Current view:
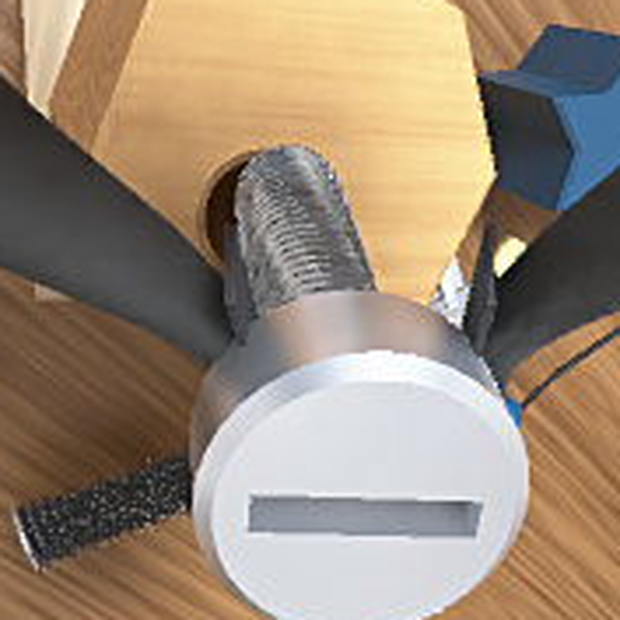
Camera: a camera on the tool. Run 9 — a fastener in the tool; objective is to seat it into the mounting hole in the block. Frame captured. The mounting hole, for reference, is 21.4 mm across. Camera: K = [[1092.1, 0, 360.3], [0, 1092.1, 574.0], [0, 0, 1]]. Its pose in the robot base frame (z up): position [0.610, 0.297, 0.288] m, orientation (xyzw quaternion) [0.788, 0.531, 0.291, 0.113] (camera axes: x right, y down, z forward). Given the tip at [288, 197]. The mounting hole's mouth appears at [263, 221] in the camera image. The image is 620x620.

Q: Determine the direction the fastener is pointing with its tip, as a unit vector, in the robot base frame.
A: [-0.06, 0.23, -0.97]
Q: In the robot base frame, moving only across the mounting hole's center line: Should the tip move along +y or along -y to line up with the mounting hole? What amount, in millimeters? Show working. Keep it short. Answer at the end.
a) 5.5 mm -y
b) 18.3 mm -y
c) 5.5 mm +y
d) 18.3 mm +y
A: Move right ≈ -4.4 mm, along [0.28, 0.96, 0.00]
Move toward the bottom of the picture ≈ 4.4 mm, along [0.96, -0.28, 0.00]
y: -4.4 × 0.96 + 4.4 × -0.28 = -5.5 mm
So: a
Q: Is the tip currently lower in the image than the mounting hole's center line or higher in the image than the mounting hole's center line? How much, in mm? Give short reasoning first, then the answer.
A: Tip at [288, 197], mounting hole at [263, 221]
Gap along the axis ≈ 2.3 mm
Pushed straight in, it lands at [284, 194]
Its miss has a component of 24.6 px toward the top of the picture
Scale that way ≈ 5.53 px/mm
Offset = 24.6 / 5.53 = 4.4 mm
So: higher, 4.4 mm
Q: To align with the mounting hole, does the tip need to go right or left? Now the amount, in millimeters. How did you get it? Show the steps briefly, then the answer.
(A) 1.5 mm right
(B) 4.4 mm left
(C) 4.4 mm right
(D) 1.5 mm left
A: Tip at [288, 197], mounting hole at [263, 221]
Gap along the axis ≈ 2.3 mm
Pushed straight in, it lands at [284, 194]
Its miss has a component of 22.9 px right
Scale that way ≈ 5.19 px/mm
Offset = 22.9 / 5.19 = 4.4 mm
So: B
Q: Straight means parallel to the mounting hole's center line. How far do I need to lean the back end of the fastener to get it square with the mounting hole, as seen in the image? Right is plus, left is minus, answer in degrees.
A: 12°
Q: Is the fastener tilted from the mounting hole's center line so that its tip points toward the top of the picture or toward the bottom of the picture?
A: up
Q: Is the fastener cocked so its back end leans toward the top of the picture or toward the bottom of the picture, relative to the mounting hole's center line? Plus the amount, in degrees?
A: down, 7°
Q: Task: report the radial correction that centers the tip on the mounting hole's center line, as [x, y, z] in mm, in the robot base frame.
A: [3.0, -5.5, 0.0]
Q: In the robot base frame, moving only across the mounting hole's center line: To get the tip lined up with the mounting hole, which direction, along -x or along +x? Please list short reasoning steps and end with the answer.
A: Move right ≈ -4.4 mm, along [0.28, 0.96, 0.00]
Move toward the bottom of the picture ≈ 4.4 mm, along [0.96, -0.28, 0.00]
x: -4.4 × 0.28 + 4.4 × 0.96 = 3.0 mm
So: +x
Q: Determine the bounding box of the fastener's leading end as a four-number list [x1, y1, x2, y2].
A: [239, 146, 337, 245]
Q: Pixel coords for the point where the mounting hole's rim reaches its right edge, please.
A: [317, 216]
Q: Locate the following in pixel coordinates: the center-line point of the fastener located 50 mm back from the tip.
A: [316, 313]
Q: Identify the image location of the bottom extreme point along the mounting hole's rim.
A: [265, 277]
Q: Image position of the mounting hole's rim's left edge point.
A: [207, 225]
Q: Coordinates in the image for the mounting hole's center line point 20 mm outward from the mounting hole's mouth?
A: [294, 247]
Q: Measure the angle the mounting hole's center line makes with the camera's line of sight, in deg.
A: 20°
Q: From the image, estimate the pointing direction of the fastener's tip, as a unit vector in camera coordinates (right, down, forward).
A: [-0.14, -0.61, 0.78]
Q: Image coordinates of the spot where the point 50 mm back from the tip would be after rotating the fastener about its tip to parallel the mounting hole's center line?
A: [385, 268]
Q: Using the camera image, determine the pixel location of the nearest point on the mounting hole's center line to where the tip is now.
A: [266, 224]
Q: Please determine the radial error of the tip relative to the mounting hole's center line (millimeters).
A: 6.3 mm
